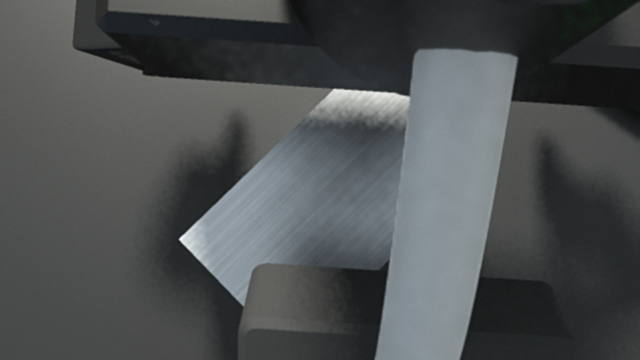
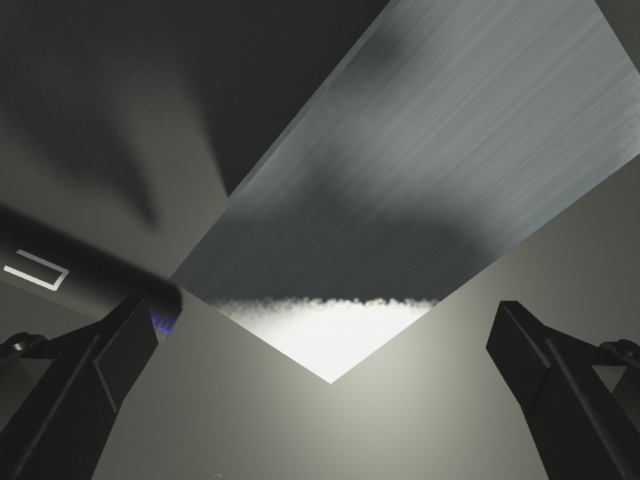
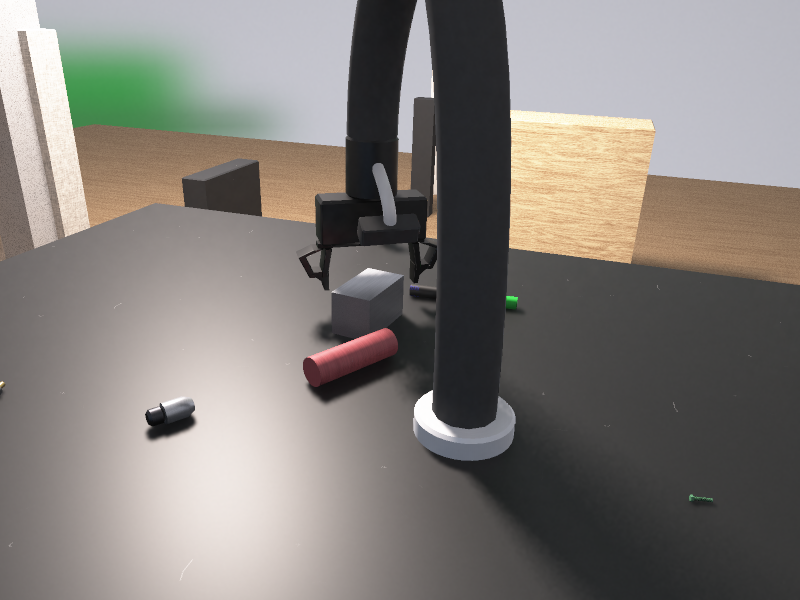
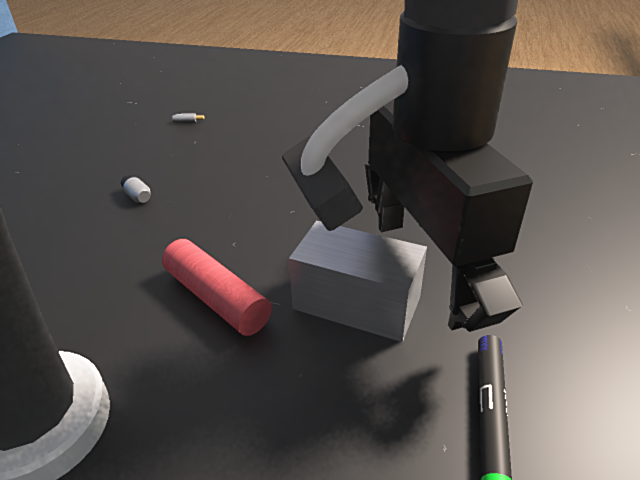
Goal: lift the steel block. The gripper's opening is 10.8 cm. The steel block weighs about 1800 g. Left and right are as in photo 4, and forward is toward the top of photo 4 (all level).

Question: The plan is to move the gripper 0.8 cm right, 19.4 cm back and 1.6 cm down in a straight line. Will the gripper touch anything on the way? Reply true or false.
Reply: true
